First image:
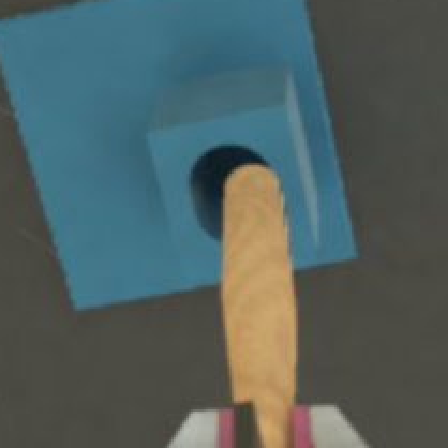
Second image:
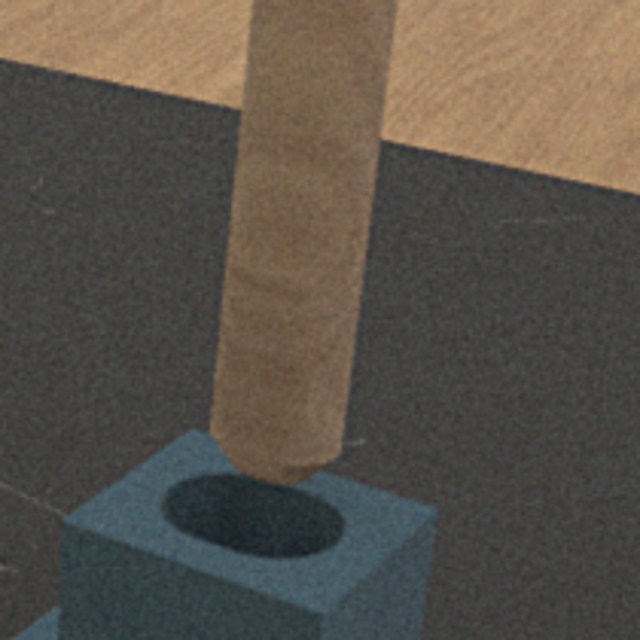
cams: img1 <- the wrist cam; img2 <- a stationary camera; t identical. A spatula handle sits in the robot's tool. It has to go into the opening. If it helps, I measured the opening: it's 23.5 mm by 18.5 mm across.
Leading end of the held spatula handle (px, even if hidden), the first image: (254, 195)
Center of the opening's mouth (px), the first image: (233, 195)
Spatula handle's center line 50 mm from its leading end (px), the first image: (258, 288)
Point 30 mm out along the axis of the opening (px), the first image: (225, 248)
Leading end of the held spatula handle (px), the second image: (271, 468)
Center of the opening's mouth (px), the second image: (252, 514)
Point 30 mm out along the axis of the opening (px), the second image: (272, 289)
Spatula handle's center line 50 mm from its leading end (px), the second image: (316, 70)
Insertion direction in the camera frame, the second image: [-0.04, 0.87, 0.49]
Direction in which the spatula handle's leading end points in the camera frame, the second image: [-0.07, 0.89, 0.45]
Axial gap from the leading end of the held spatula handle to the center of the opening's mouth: 0.0042 m
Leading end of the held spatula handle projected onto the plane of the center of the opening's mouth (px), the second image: (268, 498)
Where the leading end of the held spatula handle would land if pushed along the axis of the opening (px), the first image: (255, 189)

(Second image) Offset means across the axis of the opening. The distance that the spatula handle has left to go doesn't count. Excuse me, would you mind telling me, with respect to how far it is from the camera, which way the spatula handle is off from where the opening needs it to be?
Too far from the camera

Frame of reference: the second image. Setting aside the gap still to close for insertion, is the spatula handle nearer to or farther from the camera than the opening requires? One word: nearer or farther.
farther

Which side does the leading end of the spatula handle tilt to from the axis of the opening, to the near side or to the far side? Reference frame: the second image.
Near side

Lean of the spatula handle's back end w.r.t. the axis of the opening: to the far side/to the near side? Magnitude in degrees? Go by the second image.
Far side, 3°

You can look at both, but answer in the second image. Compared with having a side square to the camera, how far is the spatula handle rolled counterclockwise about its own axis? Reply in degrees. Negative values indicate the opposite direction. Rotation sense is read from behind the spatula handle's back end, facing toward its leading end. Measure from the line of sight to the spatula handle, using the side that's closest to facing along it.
-27

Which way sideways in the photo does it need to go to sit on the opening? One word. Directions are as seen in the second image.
left

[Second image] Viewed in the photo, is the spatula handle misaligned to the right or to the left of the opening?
Right

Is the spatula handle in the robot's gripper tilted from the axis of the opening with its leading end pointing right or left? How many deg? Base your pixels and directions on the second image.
Left, 1°

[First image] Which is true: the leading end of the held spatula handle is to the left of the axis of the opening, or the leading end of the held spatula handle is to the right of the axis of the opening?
Right

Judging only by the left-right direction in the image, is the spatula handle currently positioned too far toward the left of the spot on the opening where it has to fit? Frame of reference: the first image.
No
